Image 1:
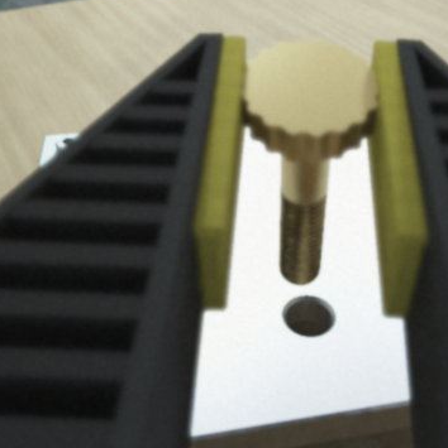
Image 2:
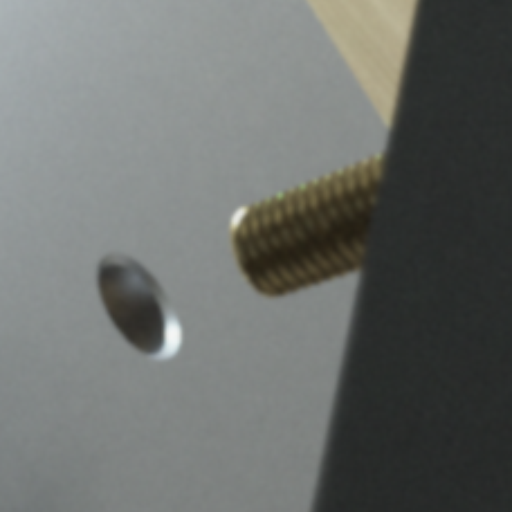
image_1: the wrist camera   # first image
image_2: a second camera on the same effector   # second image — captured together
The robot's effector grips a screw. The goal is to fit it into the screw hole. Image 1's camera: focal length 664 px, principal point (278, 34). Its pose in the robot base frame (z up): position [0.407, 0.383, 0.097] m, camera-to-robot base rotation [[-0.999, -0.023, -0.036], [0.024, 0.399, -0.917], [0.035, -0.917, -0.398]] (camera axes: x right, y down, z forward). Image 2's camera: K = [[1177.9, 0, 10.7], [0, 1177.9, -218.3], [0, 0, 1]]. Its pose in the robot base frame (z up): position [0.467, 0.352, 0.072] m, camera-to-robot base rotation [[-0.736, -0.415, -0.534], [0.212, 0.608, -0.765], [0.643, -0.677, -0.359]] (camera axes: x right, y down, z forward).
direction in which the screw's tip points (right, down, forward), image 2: [-0.65, 0.51, 0.56]
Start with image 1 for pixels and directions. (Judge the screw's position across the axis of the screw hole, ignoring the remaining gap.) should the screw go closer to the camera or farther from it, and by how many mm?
farther from the camera, 4 mm
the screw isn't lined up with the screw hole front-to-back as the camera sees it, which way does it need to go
back, away from the camera
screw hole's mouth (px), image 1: (308, 315)
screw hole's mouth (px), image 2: (138, 304)
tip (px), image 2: (257, 253)
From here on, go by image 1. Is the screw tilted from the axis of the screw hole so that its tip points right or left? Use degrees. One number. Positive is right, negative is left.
0
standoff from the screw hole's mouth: 12 mm
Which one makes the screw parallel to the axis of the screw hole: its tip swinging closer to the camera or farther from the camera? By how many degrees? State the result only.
15° closer
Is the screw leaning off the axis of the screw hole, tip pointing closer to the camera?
no
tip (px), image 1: (299, 267)
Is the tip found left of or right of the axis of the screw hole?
left
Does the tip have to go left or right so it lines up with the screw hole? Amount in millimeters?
2 mm right
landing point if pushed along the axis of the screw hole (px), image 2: (132, 346)
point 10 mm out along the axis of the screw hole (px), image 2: (234, 230)
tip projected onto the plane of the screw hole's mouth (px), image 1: (295, 334)
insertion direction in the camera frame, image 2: [-0.64, 0.68, 0.36]
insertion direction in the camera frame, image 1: [-0.04, 0.92, 0.40]
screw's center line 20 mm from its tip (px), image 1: (305, 169)
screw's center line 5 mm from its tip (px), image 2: (317, 231)
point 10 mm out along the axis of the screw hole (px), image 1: (312, 262)
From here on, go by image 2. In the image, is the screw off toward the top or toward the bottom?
Bottom
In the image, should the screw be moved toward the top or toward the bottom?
Top
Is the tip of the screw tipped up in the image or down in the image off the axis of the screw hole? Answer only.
up
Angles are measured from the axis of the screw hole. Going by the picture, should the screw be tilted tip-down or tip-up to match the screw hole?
tip-down
